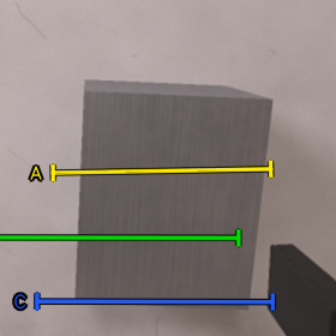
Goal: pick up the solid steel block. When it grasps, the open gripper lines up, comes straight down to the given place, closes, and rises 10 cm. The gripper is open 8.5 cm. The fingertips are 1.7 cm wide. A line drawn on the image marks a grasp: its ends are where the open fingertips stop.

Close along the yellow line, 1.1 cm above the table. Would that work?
Yes
